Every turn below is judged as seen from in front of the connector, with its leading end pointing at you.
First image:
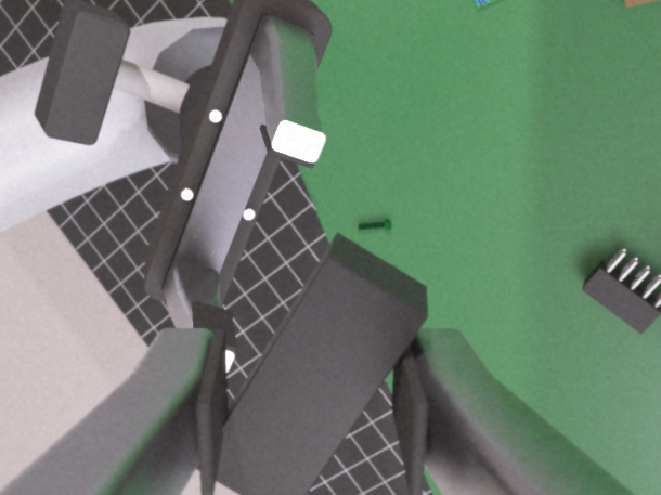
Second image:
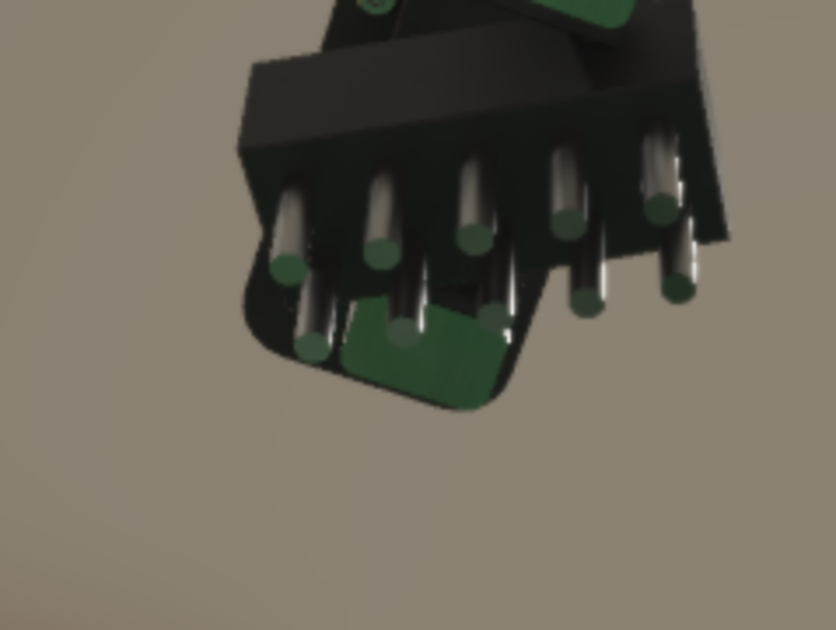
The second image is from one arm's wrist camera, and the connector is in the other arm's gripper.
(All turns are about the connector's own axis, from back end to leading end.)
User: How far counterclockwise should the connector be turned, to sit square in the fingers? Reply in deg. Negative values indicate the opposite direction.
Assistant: -30.4

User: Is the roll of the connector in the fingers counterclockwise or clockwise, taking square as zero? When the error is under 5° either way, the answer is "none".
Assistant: Counterclockwise
